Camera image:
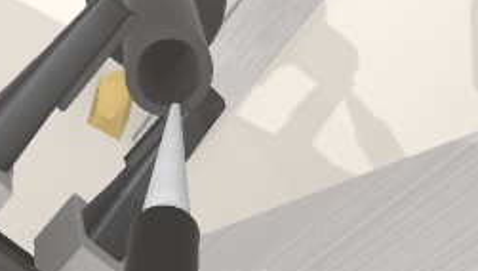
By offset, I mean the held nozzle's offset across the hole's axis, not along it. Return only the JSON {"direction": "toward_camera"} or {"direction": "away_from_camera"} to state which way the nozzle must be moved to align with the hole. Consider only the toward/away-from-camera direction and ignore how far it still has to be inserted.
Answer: {"direction": "toward_camera"}
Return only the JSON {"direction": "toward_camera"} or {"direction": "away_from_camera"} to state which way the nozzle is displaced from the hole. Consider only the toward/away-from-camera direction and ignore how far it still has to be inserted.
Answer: {"direction": "away_from_camera"}
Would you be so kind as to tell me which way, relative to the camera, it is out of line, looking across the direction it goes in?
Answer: Away from the camera
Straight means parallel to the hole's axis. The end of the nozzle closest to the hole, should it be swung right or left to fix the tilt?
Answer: It should be swung left.
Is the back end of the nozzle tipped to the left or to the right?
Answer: left
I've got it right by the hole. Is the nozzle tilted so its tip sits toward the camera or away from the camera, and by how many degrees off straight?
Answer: Tip toward the camera, 6°
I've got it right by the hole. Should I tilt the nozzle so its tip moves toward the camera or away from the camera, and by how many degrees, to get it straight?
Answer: Tip away from the camera, 6°
